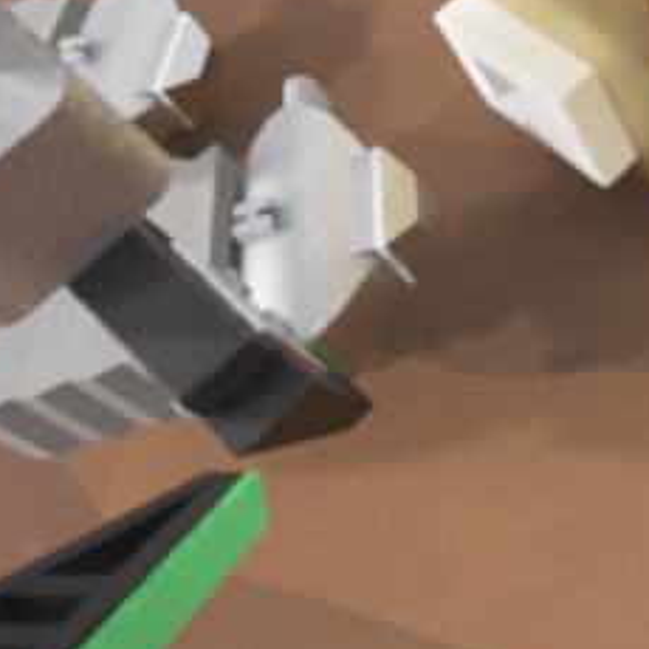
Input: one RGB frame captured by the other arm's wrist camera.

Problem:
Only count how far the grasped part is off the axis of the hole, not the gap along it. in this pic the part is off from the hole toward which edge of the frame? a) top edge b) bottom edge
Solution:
b
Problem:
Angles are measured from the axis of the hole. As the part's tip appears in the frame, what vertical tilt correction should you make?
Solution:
Tip tilted up
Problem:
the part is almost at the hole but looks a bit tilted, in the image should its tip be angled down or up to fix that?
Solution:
its tip should be angled up.
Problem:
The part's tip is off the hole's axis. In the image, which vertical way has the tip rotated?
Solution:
Down
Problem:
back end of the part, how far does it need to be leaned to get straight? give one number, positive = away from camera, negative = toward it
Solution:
-25°
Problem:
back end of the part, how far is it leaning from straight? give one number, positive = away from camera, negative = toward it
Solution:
+25°
